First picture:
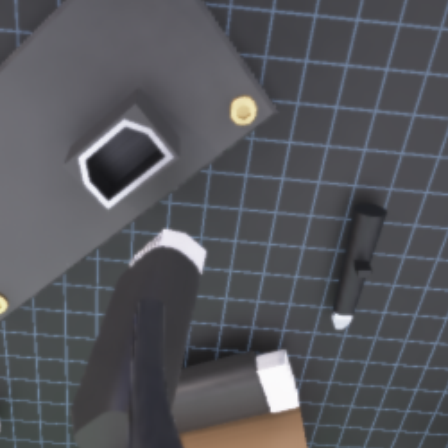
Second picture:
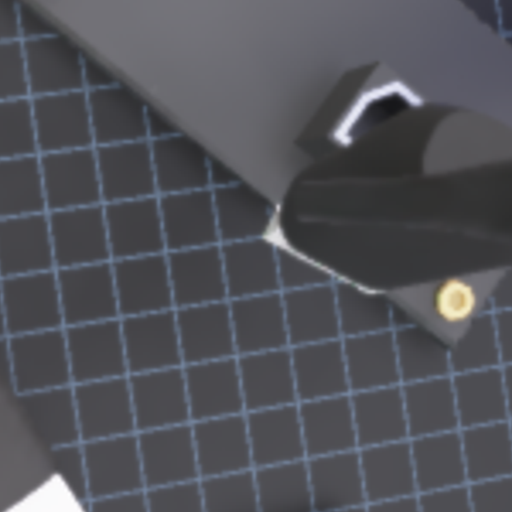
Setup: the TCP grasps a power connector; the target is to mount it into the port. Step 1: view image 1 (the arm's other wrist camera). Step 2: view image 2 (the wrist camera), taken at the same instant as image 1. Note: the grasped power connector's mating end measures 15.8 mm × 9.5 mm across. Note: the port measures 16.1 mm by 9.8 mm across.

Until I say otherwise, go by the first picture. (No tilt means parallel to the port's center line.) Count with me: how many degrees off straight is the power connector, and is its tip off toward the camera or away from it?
7 degrees, toward the camera.
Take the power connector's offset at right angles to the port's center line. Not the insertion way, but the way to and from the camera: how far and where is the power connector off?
16.2 mm too far from the camera
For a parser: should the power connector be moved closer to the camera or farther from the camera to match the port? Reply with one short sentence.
It should be moved closer to the camera.
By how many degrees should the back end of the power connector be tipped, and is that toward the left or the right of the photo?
7°, toward the right.
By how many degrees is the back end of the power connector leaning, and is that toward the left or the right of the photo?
7°, toward the left.
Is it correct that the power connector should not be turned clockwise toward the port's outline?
No
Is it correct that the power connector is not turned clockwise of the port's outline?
Yes
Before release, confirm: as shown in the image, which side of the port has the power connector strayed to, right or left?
Right
